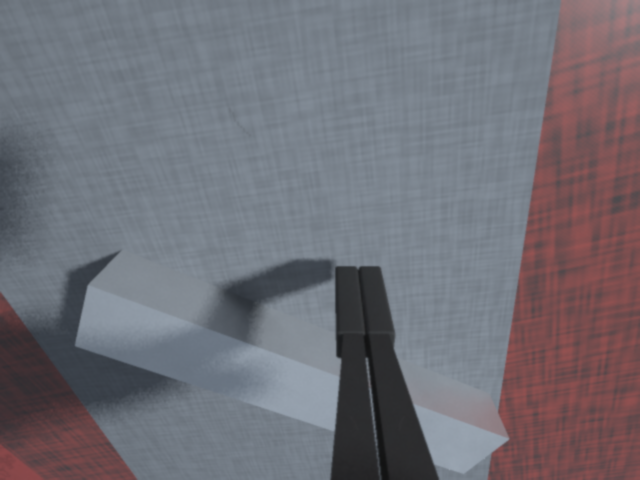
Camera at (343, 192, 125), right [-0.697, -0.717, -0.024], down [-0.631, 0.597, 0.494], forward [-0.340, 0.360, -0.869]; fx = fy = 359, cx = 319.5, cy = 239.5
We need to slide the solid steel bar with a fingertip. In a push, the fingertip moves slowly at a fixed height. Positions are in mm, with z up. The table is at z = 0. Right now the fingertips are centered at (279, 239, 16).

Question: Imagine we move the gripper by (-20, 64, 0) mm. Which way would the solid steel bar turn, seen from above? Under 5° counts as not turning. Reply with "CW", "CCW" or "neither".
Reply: CCW
